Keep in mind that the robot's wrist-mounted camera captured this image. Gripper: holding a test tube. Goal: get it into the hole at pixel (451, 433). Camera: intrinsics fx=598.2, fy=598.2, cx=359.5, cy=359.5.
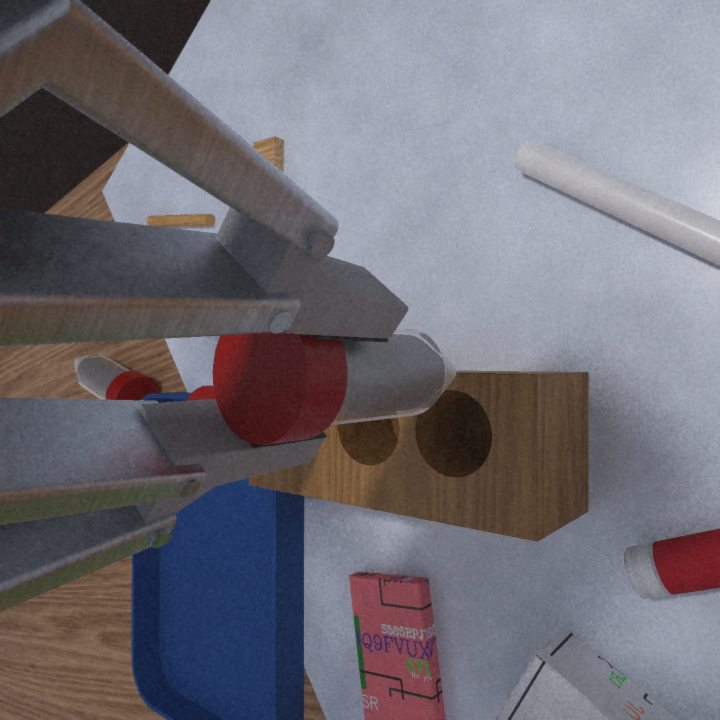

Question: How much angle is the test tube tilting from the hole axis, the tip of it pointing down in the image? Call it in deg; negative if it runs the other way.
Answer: 0
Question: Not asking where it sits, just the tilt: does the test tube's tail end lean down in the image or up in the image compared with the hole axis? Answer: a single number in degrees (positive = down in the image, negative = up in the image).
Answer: 0
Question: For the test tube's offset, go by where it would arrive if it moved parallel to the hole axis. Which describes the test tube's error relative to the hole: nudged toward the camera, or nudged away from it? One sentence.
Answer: It's nudged toward the camera.
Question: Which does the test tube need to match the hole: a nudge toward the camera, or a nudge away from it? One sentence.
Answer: It needs a nudge away from the camera.
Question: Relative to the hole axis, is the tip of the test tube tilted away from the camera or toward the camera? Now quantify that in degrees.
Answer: 0°
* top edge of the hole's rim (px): (446, 390)
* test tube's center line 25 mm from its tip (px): (400, 372)
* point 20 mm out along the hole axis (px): (417, 439)
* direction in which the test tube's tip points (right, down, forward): [0.63, 0.01, 0.78]
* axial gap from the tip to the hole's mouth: 6.2 mm
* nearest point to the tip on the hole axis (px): (441, 435)
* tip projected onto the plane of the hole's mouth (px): (457, 371)
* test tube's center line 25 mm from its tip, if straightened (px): (401, 372)
